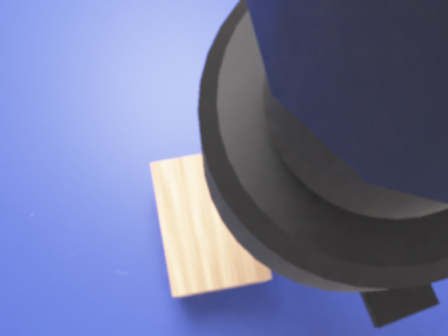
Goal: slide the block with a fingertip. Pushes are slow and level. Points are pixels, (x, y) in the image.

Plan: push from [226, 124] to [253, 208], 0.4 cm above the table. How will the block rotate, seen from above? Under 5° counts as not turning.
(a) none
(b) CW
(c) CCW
b
